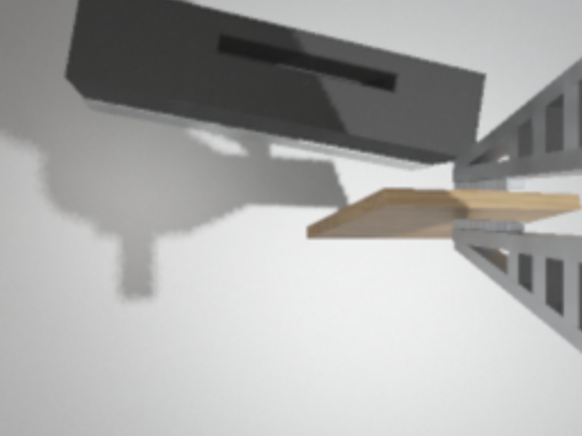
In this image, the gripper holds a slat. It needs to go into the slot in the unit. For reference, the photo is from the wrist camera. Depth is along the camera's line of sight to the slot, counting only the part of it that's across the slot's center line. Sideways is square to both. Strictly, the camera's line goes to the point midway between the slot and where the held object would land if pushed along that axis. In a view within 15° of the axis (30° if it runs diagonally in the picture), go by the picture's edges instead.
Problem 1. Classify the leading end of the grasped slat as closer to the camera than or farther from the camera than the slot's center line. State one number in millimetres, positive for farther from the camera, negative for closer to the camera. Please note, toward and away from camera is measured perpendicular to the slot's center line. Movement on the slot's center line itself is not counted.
2.7
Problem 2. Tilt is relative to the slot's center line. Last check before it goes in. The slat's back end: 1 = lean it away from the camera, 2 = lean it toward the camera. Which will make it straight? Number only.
2
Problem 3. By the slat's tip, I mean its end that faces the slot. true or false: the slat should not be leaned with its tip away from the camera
false
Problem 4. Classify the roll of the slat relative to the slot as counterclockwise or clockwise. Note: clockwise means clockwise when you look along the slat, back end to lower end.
Counterclockwise
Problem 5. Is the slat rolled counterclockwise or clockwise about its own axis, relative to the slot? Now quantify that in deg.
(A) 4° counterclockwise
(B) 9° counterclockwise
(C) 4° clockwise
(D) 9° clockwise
B
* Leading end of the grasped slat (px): (391, 233)
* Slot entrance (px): (310, 63)
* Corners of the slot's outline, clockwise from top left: (220, 33), (396, 74), (394, 91), (217, 52)
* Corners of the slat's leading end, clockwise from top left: (305, 226), (465, 226), (467, 239), (306, 240)
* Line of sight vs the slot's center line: 19°
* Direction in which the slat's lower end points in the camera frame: [-0.38, 0.22, 0.90]
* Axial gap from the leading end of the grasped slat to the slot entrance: 11.0 mm
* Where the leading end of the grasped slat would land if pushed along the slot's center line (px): (378, 231)
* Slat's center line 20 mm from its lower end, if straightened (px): (419, 236)
